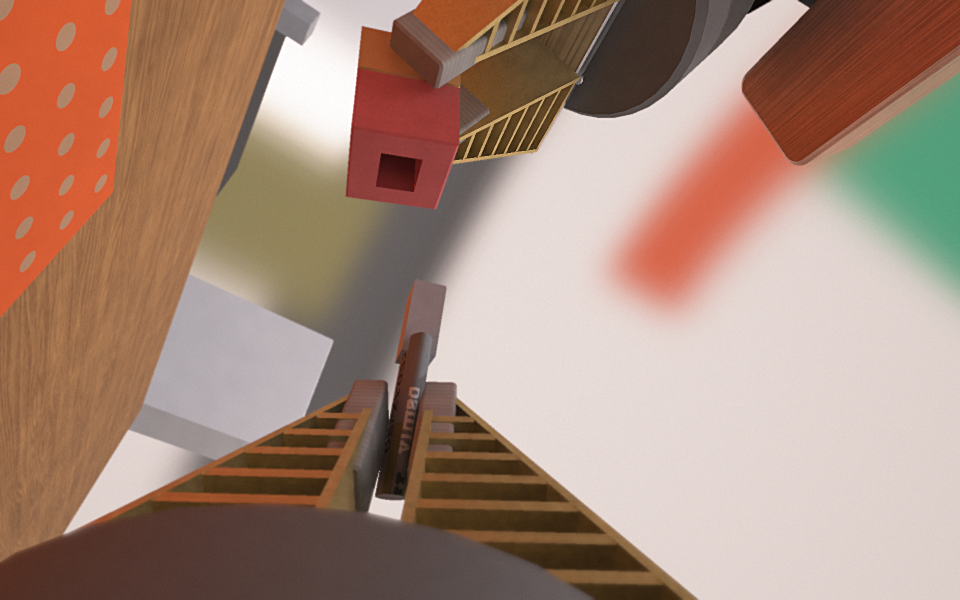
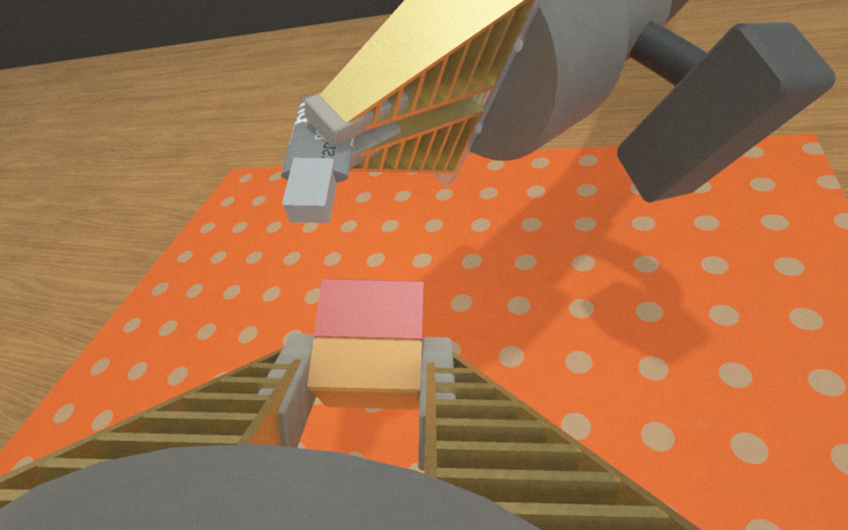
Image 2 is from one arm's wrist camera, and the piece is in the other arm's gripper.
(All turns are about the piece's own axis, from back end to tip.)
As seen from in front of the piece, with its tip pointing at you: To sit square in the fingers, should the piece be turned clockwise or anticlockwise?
Clockwise

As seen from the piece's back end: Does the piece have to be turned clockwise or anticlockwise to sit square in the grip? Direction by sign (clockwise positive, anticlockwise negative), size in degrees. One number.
-14
